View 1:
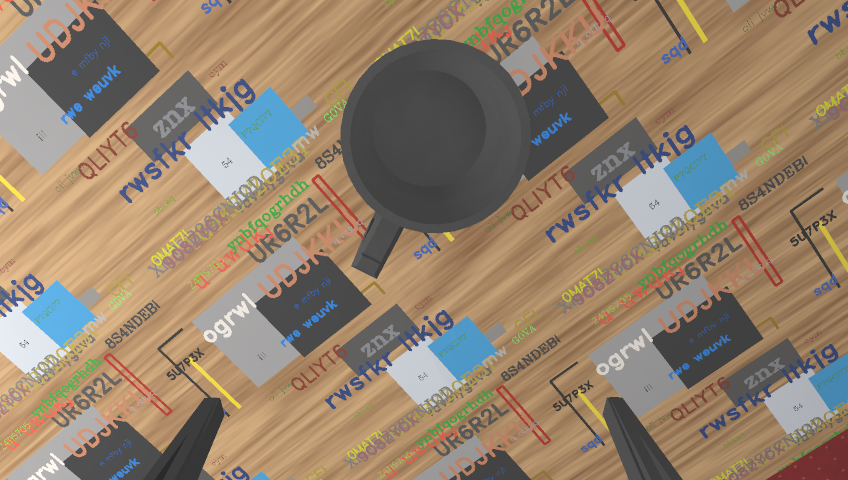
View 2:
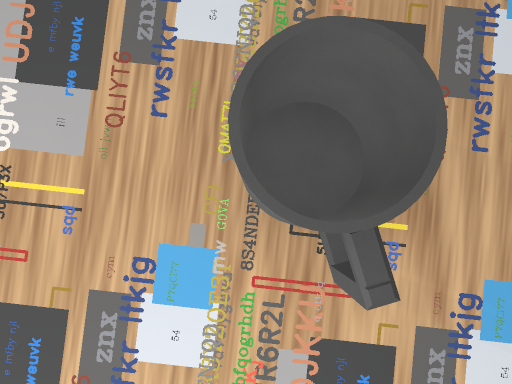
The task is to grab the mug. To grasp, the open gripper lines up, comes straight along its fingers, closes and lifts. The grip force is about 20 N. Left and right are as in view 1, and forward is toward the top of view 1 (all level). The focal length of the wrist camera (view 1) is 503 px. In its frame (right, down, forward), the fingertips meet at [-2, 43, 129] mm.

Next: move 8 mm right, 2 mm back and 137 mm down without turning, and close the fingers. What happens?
The fingers miss it, and close on air.

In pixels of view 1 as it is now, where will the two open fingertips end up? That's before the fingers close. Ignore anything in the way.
[336, 258] and [523, 259]

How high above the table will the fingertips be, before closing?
34 mm

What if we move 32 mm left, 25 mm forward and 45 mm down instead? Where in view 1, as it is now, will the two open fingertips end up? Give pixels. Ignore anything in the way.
[169, 261] and [467, 262]

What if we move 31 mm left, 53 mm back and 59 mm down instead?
[212, 440] and [460, 440]

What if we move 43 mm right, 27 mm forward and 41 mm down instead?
[395, 258] and [697, 259]
